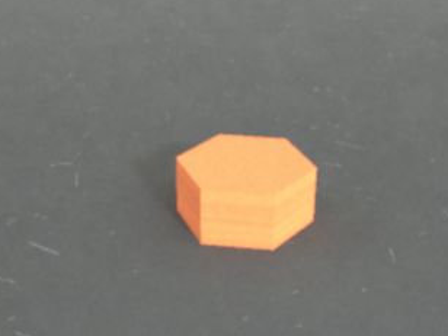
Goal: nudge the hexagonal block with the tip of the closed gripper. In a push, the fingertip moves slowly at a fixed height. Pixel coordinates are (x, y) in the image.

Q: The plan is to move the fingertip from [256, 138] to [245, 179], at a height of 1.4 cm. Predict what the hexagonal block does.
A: It slides along with almost no turn.
